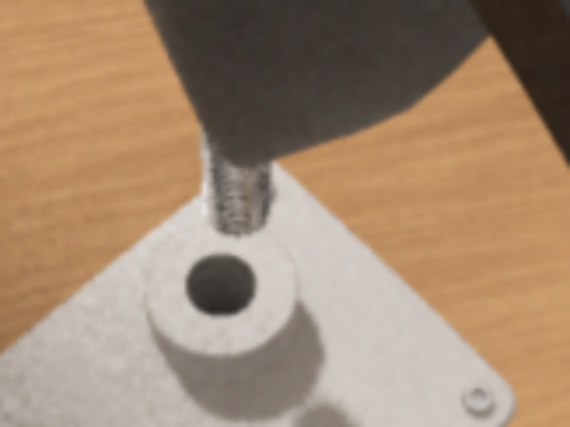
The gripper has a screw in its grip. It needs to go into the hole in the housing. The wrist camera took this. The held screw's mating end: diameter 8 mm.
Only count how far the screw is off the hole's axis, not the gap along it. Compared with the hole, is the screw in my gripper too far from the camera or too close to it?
It's too far from the camera.
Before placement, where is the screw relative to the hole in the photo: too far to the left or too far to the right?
It's too far to the right.
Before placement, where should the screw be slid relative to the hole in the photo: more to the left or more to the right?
It should be slid more to the left.
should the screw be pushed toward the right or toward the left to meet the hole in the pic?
toward the left
